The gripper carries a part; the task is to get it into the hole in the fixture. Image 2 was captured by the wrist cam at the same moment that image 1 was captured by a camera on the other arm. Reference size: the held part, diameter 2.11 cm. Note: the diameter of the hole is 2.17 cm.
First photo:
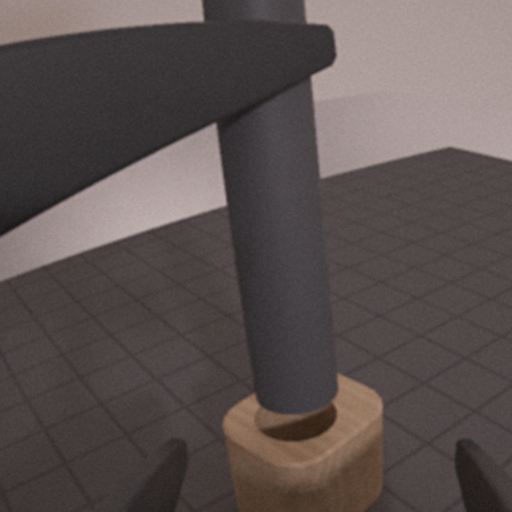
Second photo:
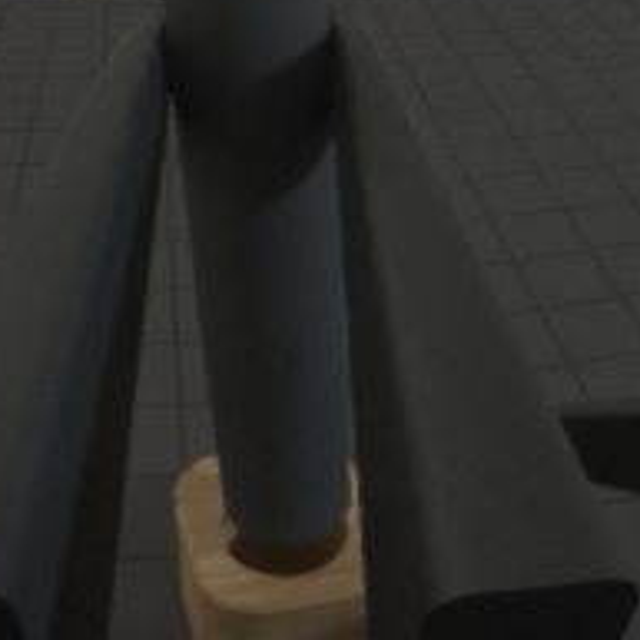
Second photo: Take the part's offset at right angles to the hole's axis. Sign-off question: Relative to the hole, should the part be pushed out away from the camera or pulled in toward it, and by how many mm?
In toward the camera, 0.8 mm

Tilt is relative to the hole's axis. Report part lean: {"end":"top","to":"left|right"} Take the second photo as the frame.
{"end":"top","to":"left"}

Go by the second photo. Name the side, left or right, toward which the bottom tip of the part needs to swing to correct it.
left

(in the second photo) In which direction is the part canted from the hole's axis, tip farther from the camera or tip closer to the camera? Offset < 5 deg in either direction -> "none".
none

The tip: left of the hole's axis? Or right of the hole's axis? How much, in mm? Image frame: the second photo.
0.5 mm right
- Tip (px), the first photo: (297, 391)
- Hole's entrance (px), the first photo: (295, 415)
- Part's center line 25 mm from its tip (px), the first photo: (285, 300)
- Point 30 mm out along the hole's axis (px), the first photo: (286, 312)
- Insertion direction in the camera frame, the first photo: [0.04, 0.85, 0.52]
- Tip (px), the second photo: (287, 498)
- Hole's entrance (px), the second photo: (284, 529)
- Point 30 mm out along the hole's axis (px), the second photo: (285, 407)
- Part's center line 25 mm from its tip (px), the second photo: (278, 393)
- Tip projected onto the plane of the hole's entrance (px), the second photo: (287, 526)
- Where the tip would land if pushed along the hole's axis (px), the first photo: (299, 415)
